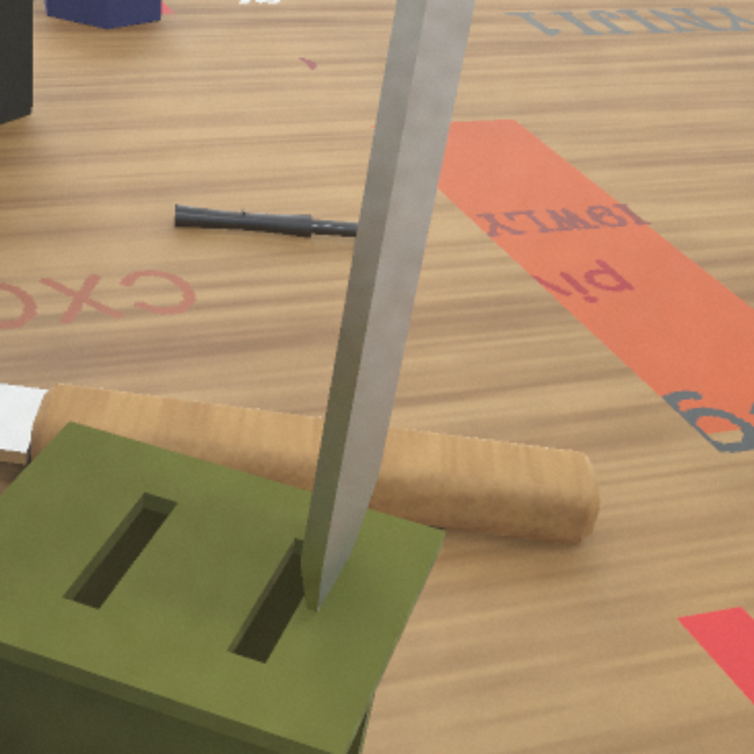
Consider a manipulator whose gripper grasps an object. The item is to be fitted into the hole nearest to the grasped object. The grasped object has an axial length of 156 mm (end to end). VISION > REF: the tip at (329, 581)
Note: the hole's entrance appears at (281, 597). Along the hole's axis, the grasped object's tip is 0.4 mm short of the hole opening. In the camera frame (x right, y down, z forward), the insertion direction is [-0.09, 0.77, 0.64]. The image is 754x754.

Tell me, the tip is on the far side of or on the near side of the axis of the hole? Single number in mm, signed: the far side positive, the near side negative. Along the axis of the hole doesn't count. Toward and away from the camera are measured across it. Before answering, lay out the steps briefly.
Tip at (329, 581), hole at (281, 597)
Gap along the axis ≈ 0.4 mm
Pushed straight in, it lands at (328, 583)
Its miss has a component of 21.0 px to the far side
Scale that way ≈ 5.98 px/mm
Offset = 21.0 / 5.98 = 3.5 mm
Answer: 3.5
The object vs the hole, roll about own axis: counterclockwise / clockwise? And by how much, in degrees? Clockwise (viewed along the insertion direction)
1 deg clockwise
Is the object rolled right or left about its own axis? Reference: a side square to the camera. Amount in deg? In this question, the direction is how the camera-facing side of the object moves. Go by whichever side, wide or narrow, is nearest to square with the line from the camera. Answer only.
12 deg left
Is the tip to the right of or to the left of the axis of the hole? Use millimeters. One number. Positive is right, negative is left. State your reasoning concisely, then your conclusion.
Tip at (329, 581), hole at (281, 597)
Gap along the axis ≈ 0.4 mm
Pushed straight in, it lands at (328, 583)
Its miss has a component of 44.7 px right
Scale that way ≈ 9.74 px/mm
Offset = 44.7 / 9.74 = 4.6 mm
Answer: 4.6
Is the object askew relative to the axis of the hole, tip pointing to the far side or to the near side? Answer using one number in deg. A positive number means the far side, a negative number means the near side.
-2
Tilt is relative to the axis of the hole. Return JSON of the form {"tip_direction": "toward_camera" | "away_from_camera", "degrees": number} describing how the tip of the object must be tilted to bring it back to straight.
{"tip_direction": "away_from_camera", "degrees": 2}
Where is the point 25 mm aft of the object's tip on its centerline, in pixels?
(370, 365)
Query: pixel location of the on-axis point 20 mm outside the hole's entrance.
(306, 431)
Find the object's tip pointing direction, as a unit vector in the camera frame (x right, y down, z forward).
[-0.10, 0.79, 0.61]
